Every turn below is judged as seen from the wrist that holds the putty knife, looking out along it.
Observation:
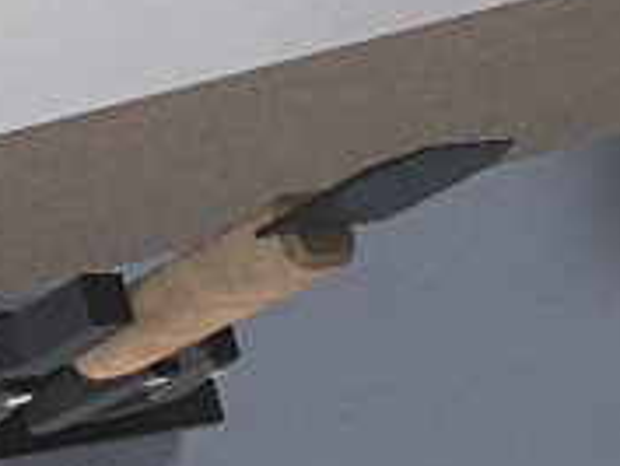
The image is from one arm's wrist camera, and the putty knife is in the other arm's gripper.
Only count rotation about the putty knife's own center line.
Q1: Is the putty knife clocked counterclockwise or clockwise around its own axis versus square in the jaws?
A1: clockwise
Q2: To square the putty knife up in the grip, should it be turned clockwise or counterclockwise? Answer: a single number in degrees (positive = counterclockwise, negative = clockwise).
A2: 4.9
